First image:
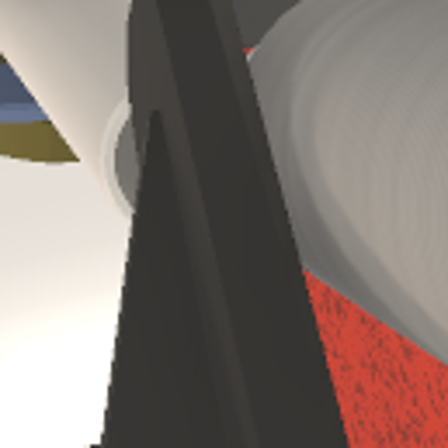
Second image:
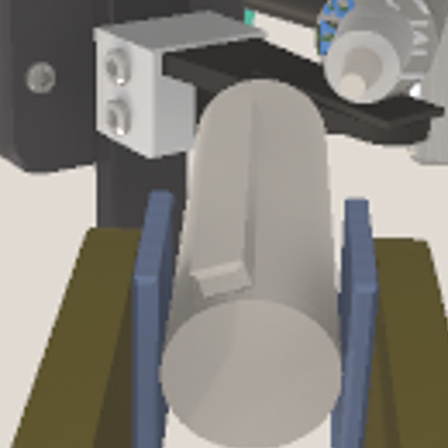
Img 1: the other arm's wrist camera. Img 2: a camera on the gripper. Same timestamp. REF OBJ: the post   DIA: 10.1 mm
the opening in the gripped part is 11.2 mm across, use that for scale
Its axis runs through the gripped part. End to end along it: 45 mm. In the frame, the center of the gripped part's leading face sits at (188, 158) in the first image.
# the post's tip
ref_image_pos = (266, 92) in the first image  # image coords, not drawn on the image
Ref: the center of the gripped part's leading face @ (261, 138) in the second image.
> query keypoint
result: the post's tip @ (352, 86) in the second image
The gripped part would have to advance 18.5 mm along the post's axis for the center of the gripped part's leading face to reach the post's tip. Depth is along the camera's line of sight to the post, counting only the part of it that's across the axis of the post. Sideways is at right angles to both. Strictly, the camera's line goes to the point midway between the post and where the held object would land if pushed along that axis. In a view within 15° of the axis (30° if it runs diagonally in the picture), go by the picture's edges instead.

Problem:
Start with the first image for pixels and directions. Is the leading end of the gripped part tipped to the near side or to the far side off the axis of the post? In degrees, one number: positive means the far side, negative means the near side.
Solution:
8
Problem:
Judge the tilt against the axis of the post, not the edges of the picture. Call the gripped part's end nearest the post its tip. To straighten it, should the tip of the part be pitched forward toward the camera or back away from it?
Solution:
The tip should be pitched forward toward the camera.
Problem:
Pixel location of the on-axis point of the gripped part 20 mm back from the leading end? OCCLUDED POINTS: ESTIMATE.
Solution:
(114, 79)
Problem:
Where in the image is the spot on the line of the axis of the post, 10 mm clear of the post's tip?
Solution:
(223, 77)
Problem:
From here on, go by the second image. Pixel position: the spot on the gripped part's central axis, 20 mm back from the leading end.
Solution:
(258, 226)
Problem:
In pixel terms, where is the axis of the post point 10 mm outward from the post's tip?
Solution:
(338, 113)
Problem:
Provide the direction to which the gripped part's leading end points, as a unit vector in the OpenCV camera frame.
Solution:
[0.09, -0.27, 0.96]
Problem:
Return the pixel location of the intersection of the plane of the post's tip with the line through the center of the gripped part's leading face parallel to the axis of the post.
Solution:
(294, 87)
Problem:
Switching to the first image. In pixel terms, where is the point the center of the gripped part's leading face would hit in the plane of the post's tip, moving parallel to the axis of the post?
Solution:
(261, 201)
